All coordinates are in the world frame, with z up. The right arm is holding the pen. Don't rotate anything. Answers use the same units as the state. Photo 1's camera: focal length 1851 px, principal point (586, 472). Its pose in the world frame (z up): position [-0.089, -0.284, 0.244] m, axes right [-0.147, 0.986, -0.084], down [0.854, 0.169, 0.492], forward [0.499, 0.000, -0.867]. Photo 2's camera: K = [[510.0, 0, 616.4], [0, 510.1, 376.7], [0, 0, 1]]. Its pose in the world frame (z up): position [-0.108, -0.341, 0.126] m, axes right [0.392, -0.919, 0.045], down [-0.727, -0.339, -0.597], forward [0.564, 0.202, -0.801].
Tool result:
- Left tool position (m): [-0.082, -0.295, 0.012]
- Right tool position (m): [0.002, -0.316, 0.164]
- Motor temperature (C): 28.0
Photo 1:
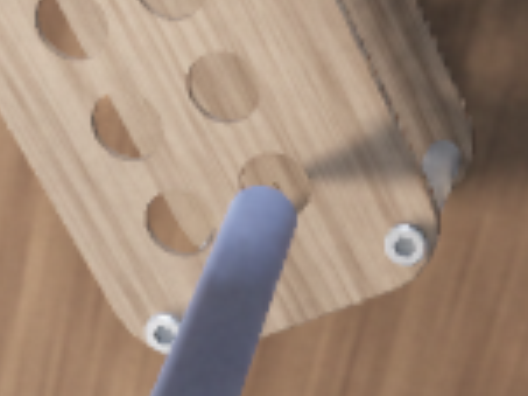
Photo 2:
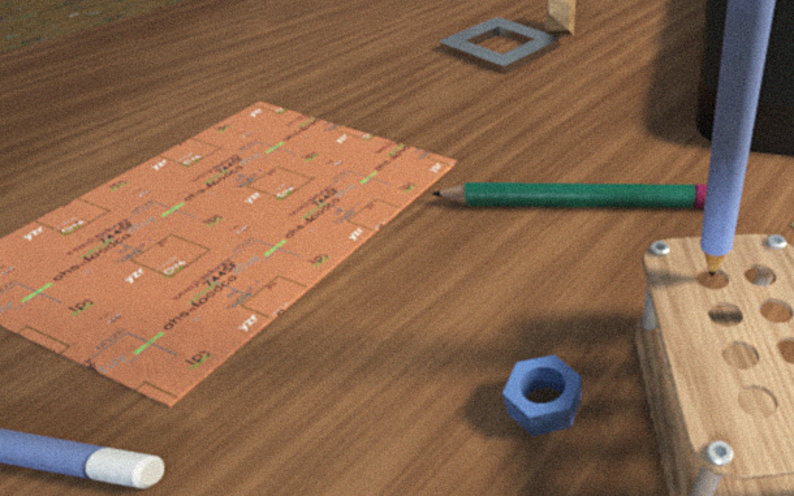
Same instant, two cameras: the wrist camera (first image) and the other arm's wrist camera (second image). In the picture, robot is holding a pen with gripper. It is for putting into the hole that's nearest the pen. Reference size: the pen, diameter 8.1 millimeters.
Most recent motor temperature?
28.0 C
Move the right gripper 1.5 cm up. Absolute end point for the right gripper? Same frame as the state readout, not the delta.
[0.002, -0.316, 0.179]
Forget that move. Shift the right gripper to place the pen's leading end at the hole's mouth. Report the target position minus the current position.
[0.001, 0.000, -0.001]
